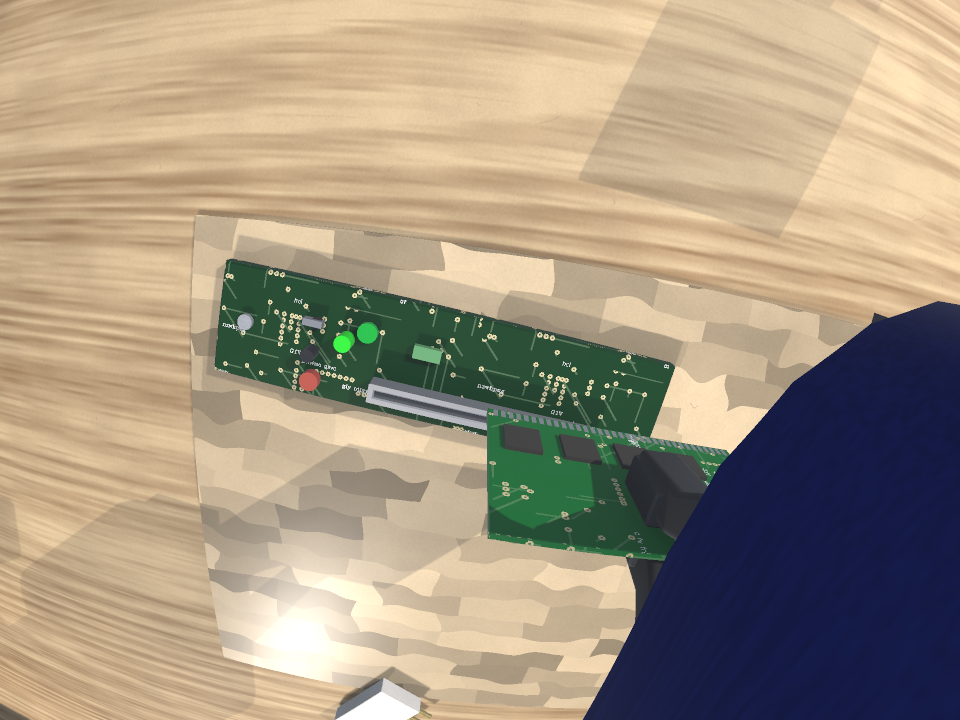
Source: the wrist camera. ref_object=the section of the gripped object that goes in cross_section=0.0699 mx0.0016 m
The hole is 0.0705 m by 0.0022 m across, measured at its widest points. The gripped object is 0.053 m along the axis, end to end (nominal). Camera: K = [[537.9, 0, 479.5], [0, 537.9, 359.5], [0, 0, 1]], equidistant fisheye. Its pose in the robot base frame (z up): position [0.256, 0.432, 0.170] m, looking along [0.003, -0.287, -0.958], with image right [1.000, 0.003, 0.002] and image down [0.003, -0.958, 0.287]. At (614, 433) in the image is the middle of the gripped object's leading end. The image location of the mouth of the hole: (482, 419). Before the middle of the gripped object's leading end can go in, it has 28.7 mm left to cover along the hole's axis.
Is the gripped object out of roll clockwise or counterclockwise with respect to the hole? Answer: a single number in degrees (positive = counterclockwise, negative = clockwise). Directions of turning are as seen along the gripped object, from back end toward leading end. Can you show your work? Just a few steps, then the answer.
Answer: Across its leading end, its midline runs from (492, 411) to (721, 451)
Matched to the hole, that would run from (493, 406) to (719, 455)
So it's rolled about 2° counterclockwise
Answer: 2
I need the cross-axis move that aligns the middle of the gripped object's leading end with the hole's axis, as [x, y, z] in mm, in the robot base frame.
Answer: [-35.4, -7.9, 0.0]
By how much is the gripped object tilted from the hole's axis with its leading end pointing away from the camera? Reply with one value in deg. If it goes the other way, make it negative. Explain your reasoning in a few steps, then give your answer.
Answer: Leading end at (614, 433)
30 mm back along its center line: (643, 493)
If it were straight, that would be at (645, 489)
The difference has a component of 3.3 px farther from the camera
At about 3.73 px/mm, that's 3.3 / 3.73 = 0.9 mm
Its back end leans asin(0.9 / 30) = 2° that way, so its leading end points closer to the camera
Answer: -2
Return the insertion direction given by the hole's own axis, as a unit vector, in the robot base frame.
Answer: [0.00, 0.00, -1.00]
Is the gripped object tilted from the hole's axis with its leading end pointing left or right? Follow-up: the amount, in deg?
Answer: 1° right
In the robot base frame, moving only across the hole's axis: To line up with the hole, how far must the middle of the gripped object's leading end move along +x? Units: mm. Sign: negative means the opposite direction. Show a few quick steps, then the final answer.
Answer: Move right ≈ -36.1 mm, along [0.96, 0.29, 0.00]
Move farther from the camera ≈ -2.6 mm, along [0.29, -0.96, 0.00]
x: -36.1 × 0.96 + -2.6 × 0.29 = -35.4 mm
Answer: -35.4
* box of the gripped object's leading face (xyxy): [491, 408, 722, 453]
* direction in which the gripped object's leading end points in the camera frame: [0.01, -0.32, 0.95]
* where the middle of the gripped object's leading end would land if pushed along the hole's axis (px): (593, 396)
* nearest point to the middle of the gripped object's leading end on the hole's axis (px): (482, 461)
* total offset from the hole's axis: 36.2 mm
